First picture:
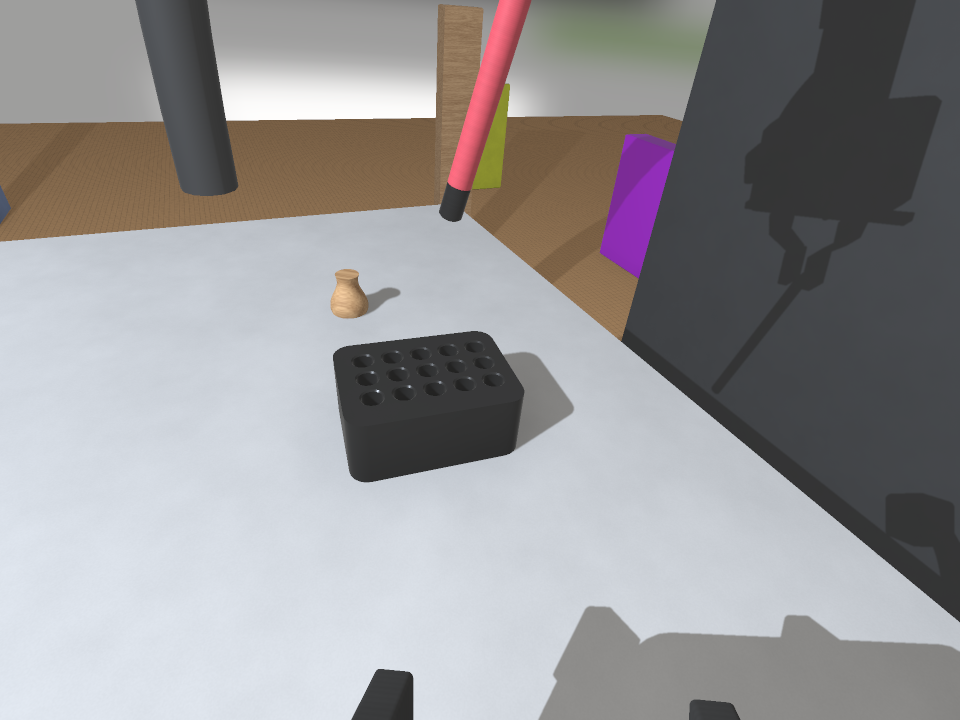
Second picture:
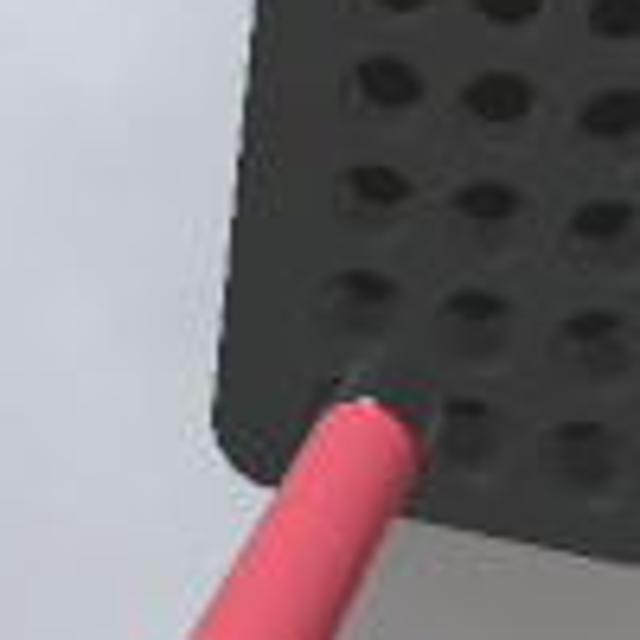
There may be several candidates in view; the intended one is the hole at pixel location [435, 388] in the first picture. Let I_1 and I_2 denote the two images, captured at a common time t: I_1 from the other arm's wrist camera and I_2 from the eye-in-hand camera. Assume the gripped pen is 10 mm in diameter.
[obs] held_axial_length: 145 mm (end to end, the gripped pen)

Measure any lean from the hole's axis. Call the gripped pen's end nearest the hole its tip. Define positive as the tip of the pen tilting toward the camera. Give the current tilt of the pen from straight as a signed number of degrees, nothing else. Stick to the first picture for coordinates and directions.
-6
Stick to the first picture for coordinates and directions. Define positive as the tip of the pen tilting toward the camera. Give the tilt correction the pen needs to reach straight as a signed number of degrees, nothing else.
6
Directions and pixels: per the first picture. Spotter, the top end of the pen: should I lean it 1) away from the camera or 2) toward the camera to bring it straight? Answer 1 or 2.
1
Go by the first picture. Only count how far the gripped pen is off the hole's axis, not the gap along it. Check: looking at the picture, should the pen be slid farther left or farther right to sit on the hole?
Farther left
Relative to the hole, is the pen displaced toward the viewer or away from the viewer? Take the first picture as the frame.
Away from the viewer
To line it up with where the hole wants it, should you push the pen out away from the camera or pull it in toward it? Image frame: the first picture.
Pull in
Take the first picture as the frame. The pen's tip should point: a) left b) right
b
